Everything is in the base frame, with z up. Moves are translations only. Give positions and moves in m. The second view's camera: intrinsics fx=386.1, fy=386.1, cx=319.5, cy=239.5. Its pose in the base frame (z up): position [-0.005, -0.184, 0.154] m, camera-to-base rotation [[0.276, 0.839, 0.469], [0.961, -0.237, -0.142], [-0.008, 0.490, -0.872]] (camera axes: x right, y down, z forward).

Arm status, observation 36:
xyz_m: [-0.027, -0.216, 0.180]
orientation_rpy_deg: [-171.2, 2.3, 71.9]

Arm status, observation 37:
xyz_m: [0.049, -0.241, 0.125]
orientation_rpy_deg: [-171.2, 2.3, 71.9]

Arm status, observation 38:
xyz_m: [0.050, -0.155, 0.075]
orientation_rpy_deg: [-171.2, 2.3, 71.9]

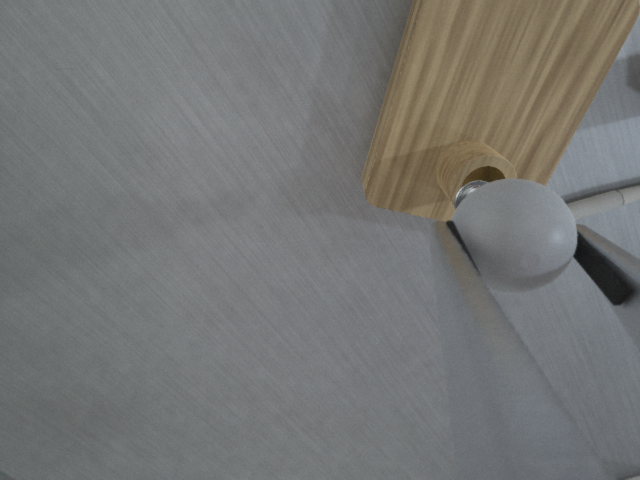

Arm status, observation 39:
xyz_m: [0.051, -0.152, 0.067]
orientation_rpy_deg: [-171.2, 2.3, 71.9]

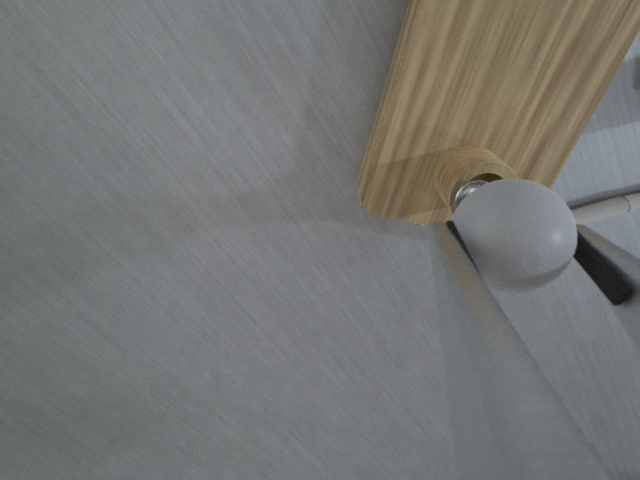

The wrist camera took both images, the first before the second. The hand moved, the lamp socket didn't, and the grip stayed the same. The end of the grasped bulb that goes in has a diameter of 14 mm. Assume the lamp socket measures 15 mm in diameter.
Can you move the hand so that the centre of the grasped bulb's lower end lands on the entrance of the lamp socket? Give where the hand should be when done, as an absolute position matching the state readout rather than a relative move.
[0.051, -0.149, 0.064]
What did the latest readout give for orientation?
[-171.2, 2.3, 71.9]
